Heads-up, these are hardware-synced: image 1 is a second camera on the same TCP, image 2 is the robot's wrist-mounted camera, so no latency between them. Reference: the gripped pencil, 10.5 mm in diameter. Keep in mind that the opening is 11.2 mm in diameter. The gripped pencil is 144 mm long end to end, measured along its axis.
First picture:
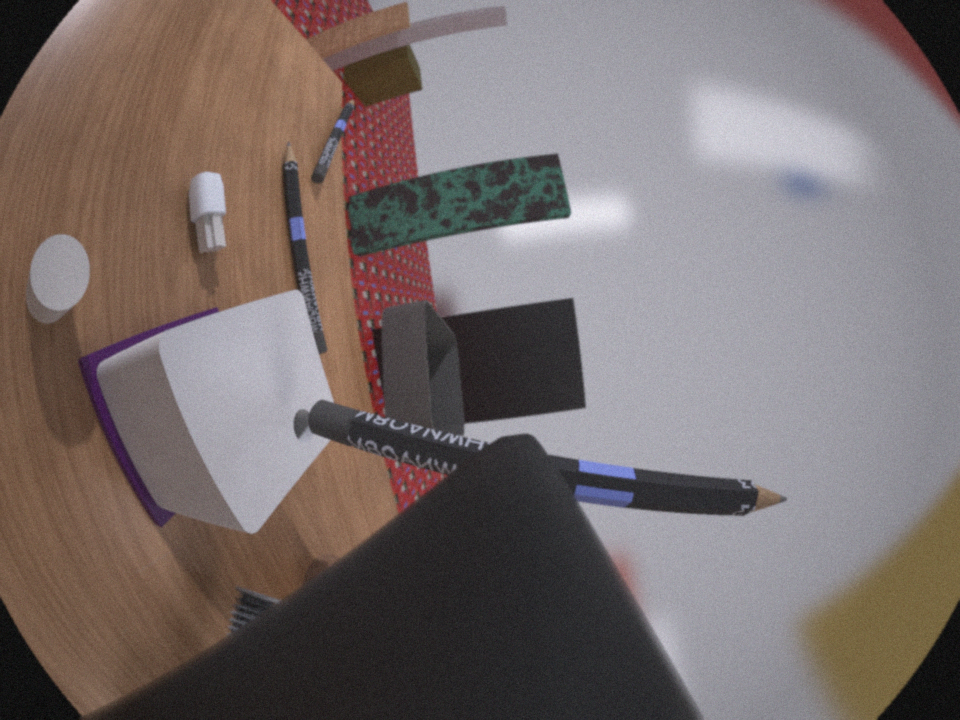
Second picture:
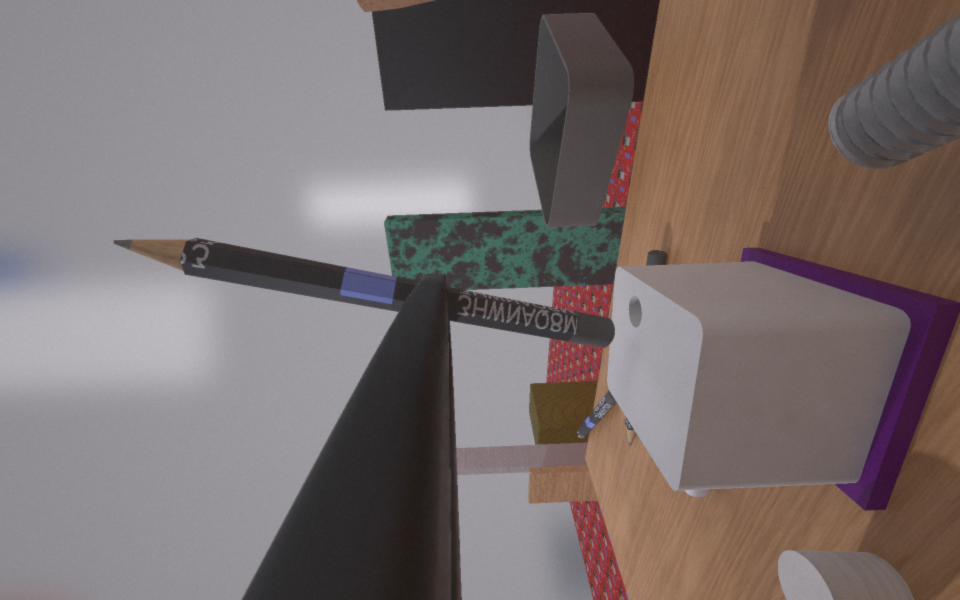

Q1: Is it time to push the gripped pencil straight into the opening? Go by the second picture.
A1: No. Swing the gripped pencil's rear end 12 degrees toward the bottom of the picture and 14 degrees away from the viewer, pivoting on its leading end. Move the gripped pencil 7.0 mm toward the top of the picture and 2.6 mm away from the viewer. Then guide it straight in.
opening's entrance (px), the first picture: (304, 426)
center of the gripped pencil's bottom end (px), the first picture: (316, 416)
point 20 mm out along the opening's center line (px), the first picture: (355, 422)
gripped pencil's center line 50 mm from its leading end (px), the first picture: (483, 462)
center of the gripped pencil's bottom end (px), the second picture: (607, 333)
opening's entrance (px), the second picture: (635, 311)
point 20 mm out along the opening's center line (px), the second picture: (577, 313)
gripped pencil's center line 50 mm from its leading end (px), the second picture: (467, 307)
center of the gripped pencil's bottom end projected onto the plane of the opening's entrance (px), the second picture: (639, 331)
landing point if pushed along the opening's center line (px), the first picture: (289, 418)
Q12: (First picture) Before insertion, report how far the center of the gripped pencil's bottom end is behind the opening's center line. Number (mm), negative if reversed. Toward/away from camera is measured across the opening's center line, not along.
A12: -7.0
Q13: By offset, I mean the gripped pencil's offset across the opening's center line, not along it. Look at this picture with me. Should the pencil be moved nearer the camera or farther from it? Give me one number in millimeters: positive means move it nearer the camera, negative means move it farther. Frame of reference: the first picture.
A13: -7.0 mm
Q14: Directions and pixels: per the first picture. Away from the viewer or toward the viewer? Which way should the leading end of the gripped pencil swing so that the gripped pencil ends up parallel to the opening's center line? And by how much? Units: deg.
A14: toward, 1 degree
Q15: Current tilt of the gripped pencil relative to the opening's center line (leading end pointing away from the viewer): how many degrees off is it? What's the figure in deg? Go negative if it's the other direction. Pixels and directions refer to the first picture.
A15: 1
